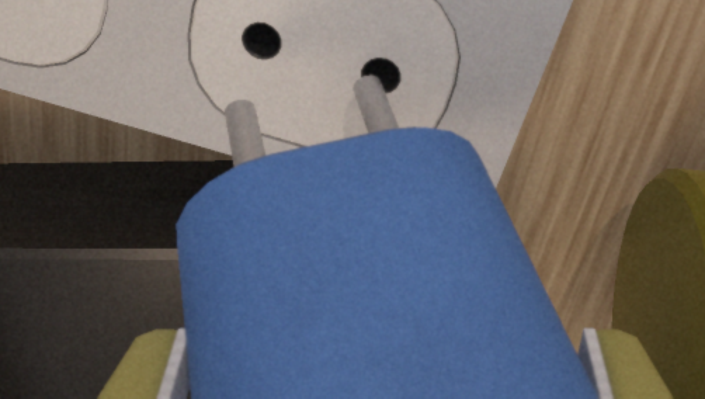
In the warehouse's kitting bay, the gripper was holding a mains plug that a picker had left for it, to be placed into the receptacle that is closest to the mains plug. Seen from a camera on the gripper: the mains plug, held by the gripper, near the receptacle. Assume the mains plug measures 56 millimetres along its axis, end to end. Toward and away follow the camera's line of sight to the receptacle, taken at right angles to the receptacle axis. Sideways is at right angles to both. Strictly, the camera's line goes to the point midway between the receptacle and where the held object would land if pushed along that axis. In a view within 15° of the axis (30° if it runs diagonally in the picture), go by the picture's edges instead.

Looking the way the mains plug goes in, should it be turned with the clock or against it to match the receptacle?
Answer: With it

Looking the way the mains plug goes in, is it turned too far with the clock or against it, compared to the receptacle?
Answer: Against it

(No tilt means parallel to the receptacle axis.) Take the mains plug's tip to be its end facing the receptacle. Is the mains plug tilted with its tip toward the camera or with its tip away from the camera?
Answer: It's tilted 7° with its tip toward the camera.

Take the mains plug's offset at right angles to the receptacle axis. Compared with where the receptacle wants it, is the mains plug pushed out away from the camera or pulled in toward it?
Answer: Pushed out

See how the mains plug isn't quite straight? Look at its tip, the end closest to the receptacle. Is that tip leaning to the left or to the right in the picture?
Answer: Left

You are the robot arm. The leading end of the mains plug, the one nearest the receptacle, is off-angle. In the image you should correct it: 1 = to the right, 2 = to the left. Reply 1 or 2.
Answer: 1
